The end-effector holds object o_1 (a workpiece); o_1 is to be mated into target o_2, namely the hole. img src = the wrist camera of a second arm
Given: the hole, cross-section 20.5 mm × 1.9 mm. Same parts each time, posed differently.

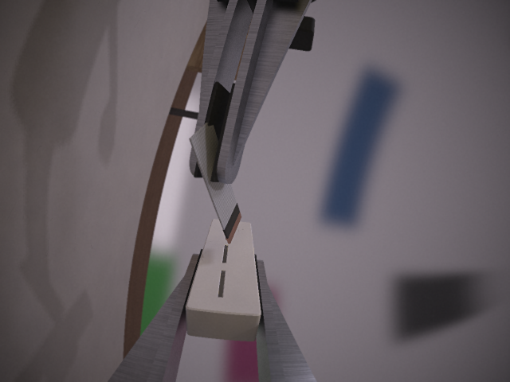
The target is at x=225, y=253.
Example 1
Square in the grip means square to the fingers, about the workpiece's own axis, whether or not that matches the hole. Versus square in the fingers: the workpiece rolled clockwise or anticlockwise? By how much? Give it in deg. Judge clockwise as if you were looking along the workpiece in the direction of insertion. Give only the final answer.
Anticlockwise, 5°

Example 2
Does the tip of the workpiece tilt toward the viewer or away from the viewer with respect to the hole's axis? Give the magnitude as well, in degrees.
Away, 22°

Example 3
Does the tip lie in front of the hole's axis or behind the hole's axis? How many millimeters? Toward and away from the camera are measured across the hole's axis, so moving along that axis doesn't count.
In front, 0.3 mm
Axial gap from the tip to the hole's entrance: 14.6 mm

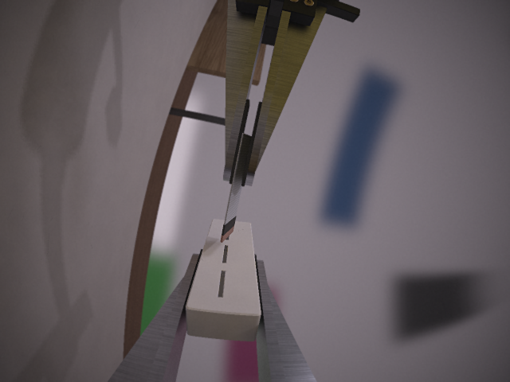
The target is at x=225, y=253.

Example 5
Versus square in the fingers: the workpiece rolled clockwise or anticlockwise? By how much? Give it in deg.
Clockwise, 13°

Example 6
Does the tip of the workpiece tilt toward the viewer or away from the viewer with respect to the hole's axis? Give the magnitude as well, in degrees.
Toward, 2°

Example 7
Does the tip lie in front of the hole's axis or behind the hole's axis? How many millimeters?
Behind, 6.6 mm
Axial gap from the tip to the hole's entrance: 7.1 mm

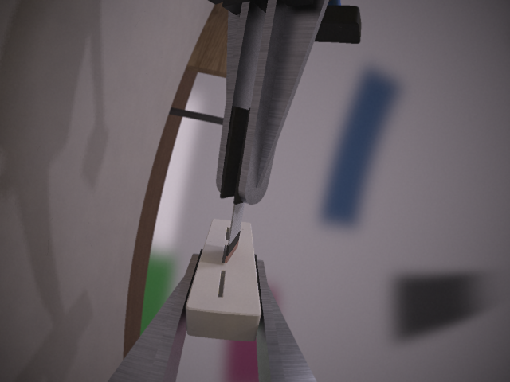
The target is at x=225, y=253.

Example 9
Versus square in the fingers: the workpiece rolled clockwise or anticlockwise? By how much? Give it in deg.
Anticlockwise, 23°

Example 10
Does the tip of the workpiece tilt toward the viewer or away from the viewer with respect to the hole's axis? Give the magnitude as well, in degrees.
Away, 2°

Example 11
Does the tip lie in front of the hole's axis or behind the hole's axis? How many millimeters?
In front, 3.5 mm
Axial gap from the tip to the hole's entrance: 1.7 mm

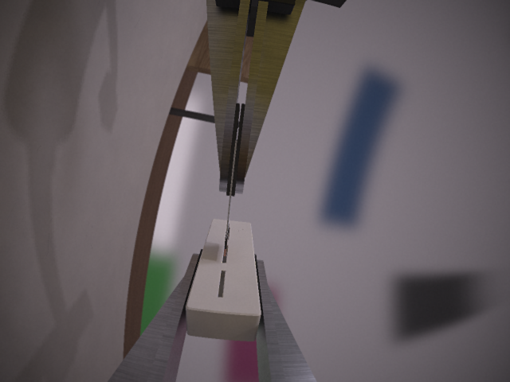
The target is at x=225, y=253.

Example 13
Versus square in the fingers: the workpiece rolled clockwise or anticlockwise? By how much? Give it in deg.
0°

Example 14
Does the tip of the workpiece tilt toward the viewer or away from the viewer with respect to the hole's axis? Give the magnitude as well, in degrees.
0°

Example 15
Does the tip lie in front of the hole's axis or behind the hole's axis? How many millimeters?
0.0 mm
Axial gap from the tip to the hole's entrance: 3.7 mm

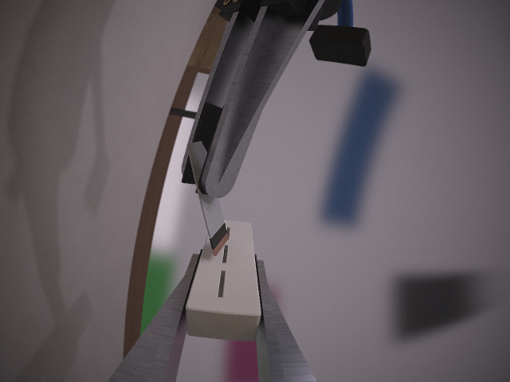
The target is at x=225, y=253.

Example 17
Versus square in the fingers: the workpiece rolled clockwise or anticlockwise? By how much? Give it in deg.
Anticlockwise, 33°

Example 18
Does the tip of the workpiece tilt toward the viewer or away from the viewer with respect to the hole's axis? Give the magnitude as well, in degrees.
0°

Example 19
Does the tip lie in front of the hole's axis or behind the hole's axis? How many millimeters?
Behind, 0.3 mm
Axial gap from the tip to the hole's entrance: 3.5 mm

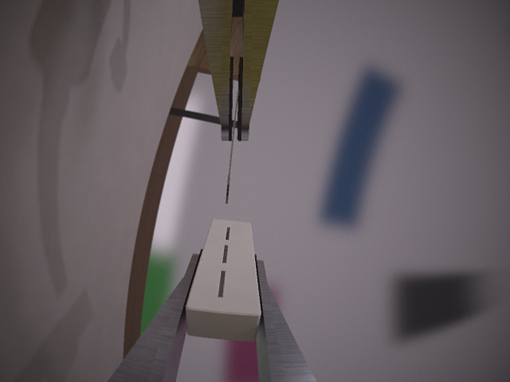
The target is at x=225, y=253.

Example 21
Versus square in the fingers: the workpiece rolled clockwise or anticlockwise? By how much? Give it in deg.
Clockwise, 1°

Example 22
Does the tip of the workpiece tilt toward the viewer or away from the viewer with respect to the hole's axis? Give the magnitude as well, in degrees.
Away, 6°

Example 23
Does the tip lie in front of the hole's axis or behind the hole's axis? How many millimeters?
Behind, 12.1 mm
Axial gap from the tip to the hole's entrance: 28.5 mm

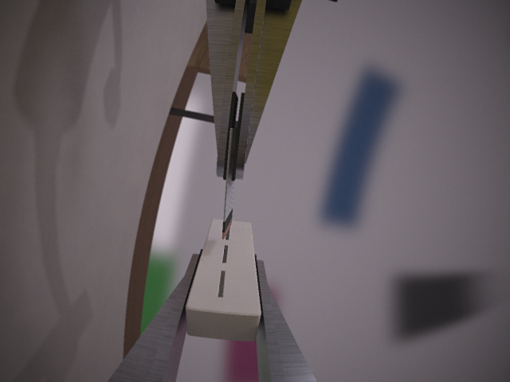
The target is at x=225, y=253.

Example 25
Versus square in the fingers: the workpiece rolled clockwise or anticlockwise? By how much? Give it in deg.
Clockwise, 6°

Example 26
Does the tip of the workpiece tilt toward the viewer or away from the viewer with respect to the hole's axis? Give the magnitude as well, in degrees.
Away, 4°

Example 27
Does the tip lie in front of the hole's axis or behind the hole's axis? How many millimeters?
Behind, 8.1 mm
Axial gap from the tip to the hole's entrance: 9.8 mm

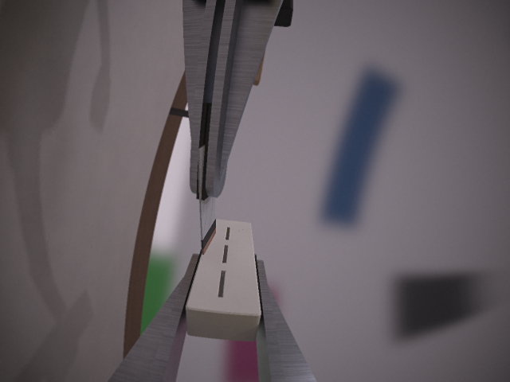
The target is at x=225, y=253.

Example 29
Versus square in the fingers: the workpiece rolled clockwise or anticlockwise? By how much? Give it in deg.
0°

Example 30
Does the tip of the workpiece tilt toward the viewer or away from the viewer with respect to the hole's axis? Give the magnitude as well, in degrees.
Away, 15°

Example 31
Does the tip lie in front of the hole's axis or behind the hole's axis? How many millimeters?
Behind, 3.6 mm
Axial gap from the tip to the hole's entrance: 3.6 mm
